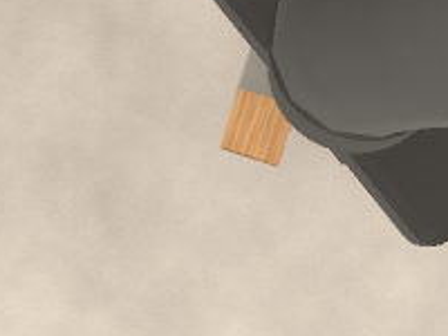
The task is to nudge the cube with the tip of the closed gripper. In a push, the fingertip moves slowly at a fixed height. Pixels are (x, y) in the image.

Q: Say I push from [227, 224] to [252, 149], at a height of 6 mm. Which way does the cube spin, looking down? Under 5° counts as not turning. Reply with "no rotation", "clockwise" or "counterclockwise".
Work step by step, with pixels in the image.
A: In the image, it goes mostly up.
The center of mass is at [258, 128].
The push's line passes through the center of mass.
Pushing up, through the center of mass, slides it with almost no turn.
Answer: no rotation
